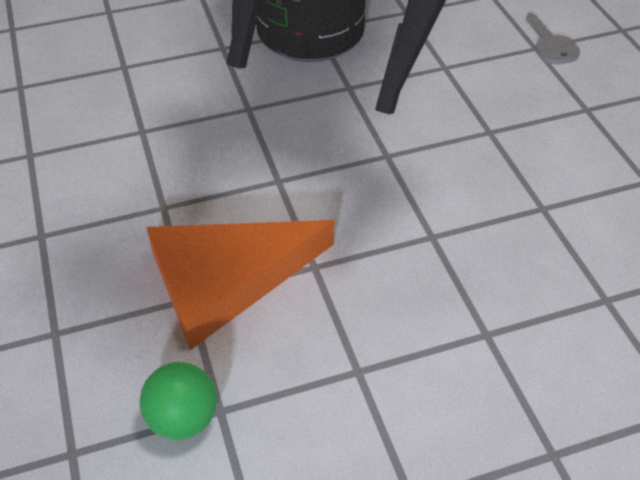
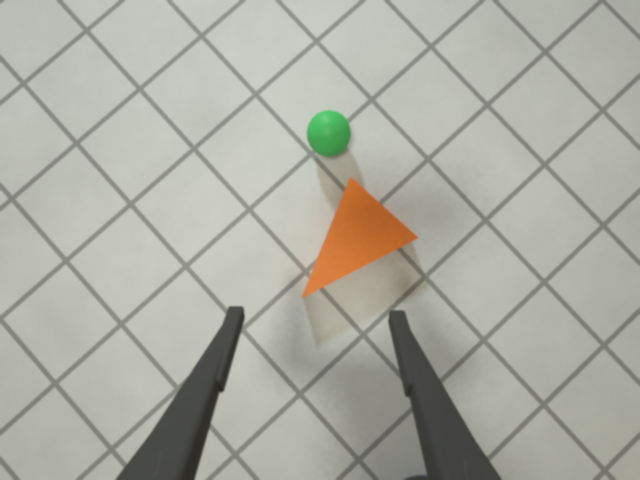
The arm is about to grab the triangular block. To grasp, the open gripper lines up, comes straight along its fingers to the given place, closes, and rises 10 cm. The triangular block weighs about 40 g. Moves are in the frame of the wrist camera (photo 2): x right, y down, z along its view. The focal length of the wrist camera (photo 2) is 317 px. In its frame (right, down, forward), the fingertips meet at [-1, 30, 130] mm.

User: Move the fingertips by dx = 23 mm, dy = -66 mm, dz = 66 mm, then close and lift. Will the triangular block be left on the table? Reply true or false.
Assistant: true

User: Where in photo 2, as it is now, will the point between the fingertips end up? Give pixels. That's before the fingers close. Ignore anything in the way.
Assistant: [354, 181]

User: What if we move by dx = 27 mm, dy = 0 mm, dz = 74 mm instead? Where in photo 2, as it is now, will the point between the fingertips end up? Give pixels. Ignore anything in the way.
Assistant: [360, 287]

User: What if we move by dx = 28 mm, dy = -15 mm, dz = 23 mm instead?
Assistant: [375, 271]

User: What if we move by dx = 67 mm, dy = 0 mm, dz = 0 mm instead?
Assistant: [480, 313]

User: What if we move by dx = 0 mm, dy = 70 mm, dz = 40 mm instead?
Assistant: [317, 426]

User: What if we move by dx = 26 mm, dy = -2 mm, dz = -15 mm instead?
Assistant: [387, 317]

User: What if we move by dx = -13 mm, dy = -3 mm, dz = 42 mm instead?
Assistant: [292, 289]

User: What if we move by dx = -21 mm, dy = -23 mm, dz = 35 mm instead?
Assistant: [276, 254]

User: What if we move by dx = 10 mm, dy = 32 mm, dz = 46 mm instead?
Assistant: [336, 352]
